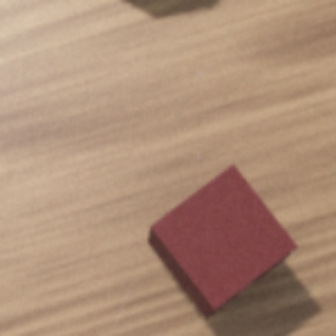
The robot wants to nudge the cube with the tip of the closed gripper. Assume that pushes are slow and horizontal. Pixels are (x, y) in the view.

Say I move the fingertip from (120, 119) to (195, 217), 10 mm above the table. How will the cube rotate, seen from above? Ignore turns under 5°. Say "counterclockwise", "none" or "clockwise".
none
